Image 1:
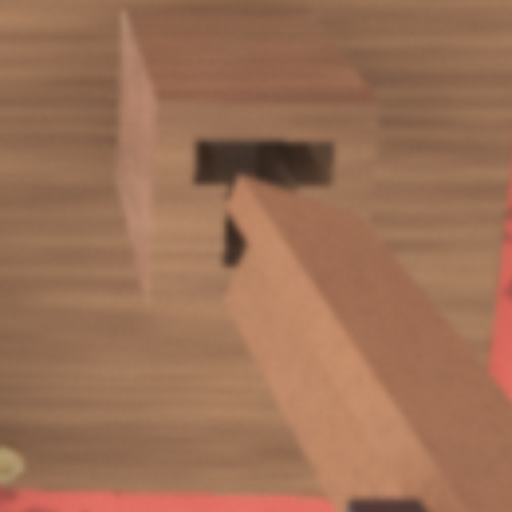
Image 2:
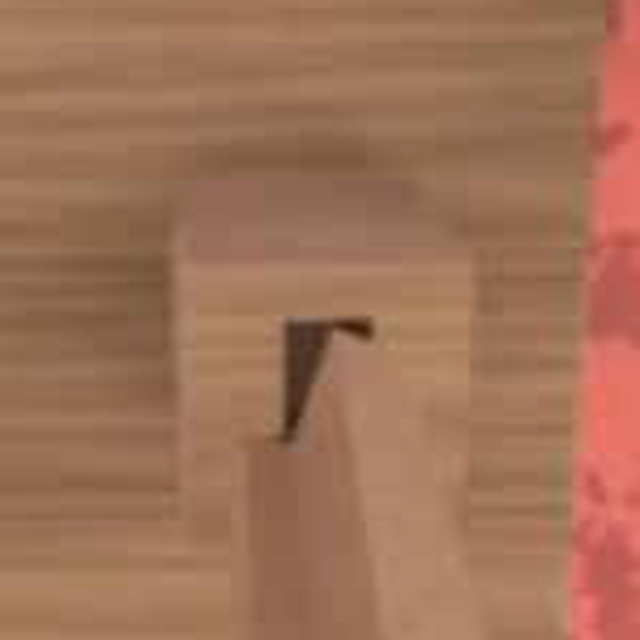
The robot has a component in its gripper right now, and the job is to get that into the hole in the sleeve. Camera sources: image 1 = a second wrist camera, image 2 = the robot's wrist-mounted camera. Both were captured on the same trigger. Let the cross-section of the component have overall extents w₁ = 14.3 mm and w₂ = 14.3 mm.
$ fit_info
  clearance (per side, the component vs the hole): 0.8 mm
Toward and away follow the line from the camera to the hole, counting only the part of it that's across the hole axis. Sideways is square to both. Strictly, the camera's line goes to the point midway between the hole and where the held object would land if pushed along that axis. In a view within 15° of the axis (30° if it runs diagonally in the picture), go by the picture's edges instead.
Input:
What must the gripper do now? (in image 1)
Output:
Tilt the component's rear end 3° to the left, pivoting on its tip. Twist it 19° anticlockwise, as seen from its rear end. Shift the component 1 mm to the right and 2 mm toward the viewer. Then guide it straight in.
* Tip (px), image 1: (274, 252)
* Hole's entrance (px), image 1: (261, 205)
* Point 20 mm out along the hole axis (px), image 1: (290, 267)
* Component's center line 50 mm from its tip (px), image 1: (401, 448)
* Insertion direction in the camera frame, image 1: [0.07, -0.33, 0.94]
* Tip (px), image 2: (340, 421)
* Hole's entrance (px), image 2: (328, 408)
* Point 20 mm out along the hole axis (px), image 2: (351, 477)
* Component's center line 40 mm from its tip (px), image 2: (368, 606)
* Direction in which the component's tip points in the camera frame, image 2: [-0.03, -0.47, 0.88]
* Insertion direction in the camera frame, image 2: [-0.08, -0.45, 0.89]
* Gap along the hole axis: 10 mm
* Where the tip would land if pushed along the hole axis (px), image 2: (328, 388)
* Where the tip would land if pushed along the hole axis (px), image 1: (259, 220)
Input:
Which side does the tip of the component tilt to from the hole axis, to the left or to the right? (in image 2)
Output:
Right
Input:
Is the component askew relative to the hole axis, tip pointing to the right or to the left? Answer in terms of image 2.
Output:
Right
